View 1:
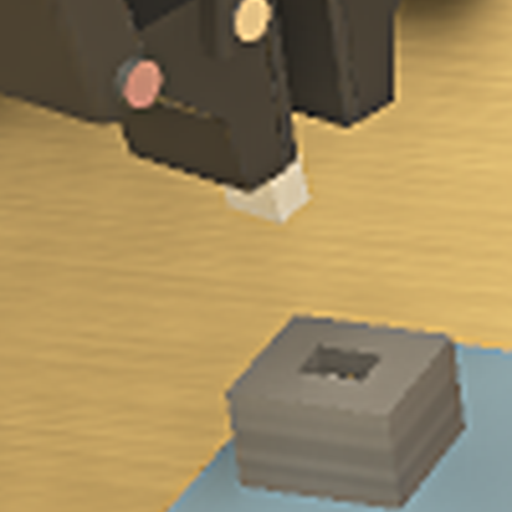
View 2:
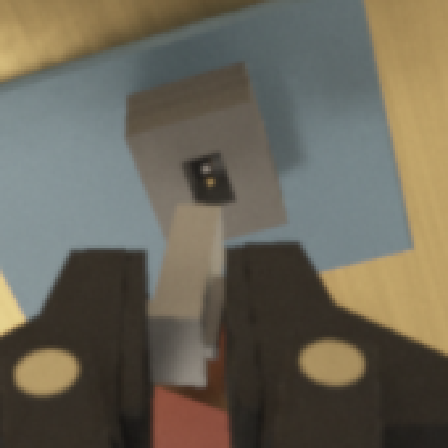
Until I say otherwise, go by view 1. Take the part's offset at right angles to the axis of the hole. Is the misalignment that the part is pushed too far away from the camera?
Yes
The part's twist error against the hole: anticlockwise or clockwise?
The twist error is clockwise.
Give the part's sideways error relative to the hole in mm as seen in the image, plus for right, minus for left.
-5 mm
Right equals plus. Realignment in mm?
5 mm
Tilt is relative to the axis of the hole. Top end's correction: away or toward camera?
away
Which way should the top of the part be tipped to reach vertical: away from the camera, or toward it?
away
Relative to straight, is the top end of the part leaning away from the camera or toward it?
It leans 8.7 degrees toward the camera.
